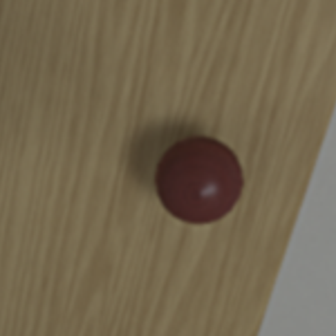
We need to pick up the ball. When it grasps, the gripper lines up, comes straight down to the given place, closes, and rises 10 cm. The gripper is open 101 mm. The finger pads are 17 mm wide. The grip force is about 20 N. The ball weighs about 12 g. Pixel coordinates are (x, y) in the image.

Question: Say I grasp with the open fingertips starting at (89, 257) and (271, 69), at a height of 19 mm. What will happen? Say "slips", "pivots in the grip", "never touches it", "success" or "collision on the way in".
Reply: success
